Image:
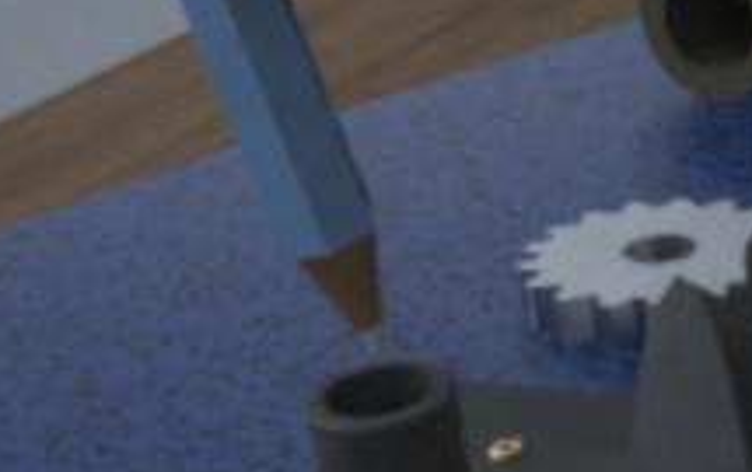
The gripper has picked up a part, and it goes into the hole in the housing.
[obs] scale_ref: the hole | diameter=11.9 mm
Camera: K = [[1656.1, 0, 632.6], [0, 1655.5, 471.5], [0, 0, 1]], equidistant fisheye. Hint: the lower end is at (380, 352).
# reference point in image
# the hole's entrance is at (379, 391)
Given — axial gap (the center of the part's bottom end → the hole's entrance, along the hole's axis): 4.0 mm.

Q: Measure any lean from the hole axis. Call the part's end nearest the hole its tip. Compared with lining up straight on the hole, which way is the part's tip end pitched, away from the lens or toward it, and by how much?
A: Toward the lens, 5°
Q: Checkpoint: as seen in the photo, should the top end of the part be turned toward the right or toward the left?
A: right
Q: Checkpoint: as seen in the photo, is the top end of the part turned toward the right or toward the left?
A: left
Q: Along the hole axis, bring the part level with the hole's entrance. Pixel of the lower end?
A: (387, 387)
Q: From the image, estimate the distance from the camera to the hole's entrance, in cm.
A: 17.0 cm
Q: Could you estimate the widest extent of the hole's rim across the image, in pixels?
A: 116
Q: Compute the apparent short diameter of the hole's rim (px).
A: 49
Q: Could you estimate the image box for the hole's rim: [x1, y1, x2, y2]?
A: [322, 365, 436, 418]
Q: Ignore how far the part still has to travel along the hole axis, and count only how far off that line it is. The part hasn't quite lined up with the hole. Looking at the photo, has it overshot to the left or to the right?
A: It has overshot to the right.
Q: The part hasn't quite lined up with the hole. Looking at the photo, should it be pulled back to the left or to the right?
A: It should be pulled back to the left.
